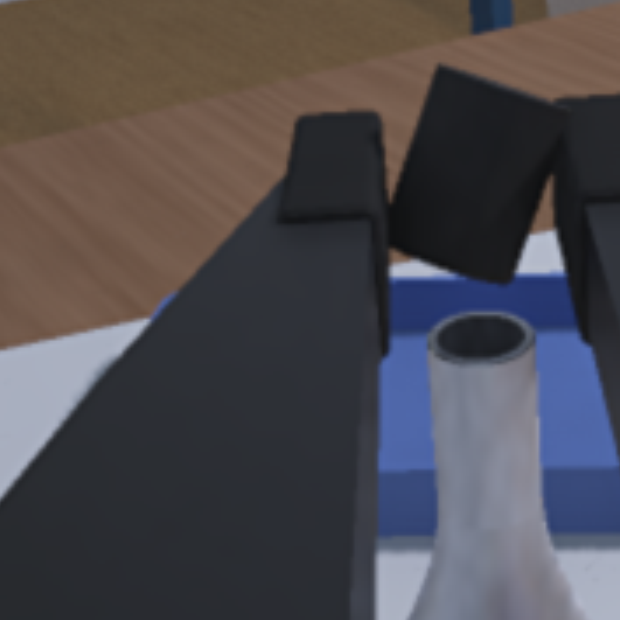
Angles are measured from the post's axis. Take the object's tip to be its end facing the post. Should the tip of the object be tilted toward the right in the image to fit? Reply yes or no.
yes
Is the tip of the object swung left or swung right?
It's swung left.
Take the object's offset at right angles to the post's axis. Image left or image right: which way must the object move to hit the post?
Image right
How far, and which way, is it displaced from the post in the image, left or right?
3.1 mm left
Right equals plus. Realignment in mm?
3.1 mm
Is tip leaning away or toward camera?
toward
